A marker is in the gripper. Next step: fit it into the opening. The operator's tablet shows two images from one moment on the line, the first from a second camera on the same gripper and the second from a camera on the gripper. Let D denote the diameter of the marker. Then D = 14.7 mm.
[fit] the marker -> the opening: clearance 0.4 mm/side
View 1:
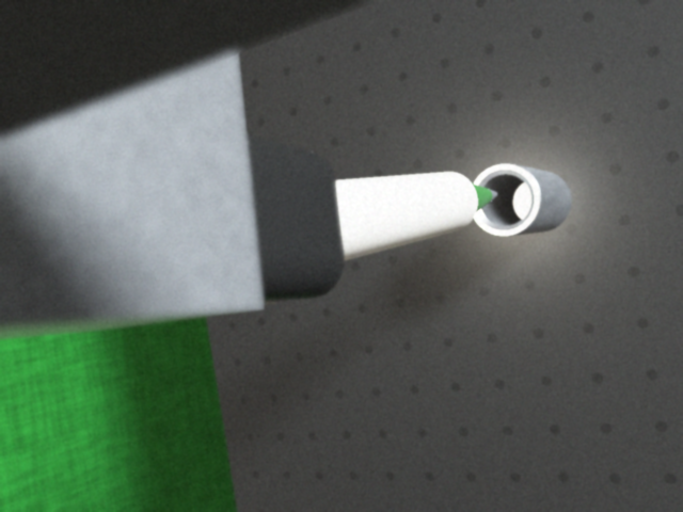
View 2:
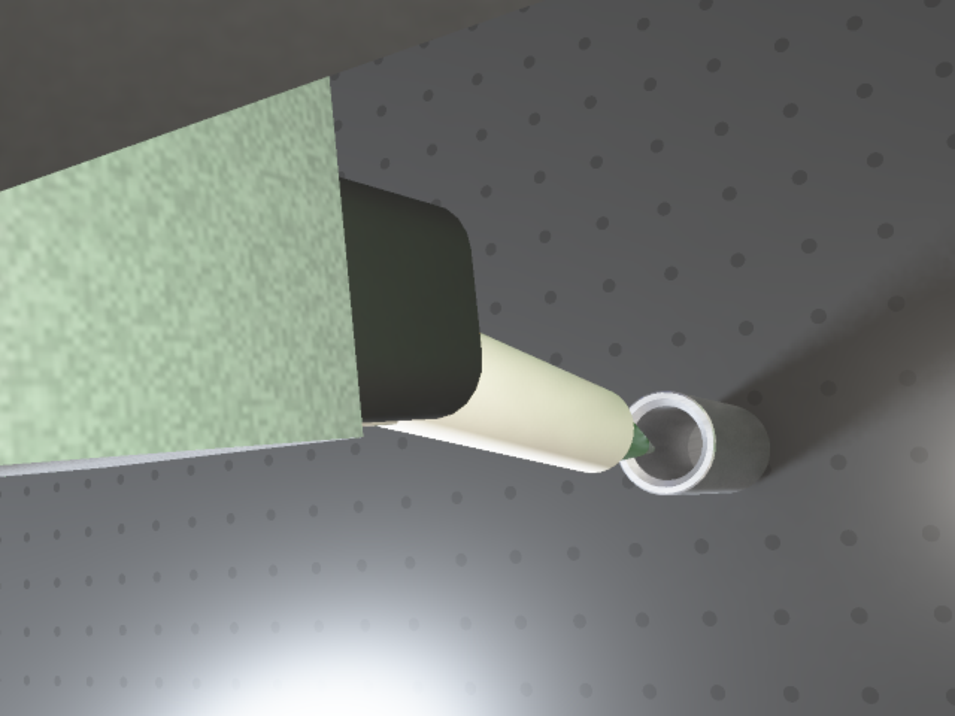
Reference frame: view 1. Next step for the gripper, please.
Swing the marker's rear end 5 deg toward the top of the picture and 2 deg to the near side, pivoting on its leading end. Move the marker 2 mm toward the bottom of the picture. Then push it straight in.
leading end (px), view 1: [494, 194]
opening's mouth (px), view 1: [503, 200]
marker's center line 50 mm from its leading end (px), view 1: [419, 207]
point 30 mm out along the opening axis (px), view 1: [470, 198]
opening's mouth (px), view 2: [663, 442]
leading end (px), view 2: [651, 449]
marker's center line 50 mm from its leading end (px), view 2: [554, 417]
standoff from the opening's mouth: 8 mm
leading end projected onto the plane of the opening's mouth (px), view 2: [664, 450]
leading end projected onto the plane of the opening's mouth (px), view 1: [502, 194]
